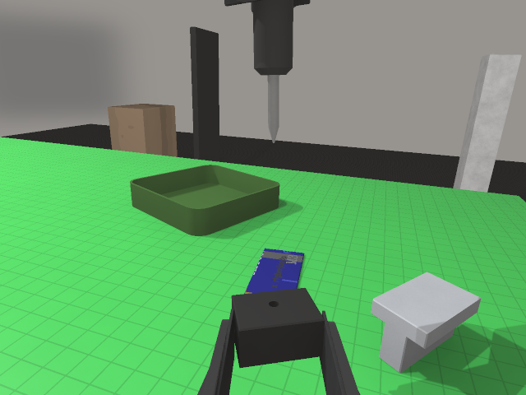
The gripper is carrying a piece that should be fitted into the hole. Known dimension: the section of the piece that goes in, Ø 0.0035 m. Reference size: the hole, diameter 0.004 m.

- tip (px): (273, 142)
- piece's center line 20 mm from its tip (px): (273, 78)
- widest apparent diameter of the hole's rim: 10 px
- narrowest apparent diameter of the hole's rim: 6 px
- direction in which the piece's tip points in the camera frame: [0.01, 0.95, 0.32]
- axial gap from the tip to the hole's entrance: 62.7 mm
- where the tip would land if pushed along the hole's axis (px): (270, 308)
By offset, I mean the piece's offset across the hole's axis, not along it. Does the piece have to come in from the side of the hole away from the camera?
No
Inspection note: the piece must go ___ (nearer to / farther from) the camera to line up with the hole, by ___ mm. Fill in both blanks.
Farther from, 2.7 mm
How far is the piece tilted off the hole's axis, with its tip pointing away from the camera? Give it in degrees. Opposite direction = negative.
2
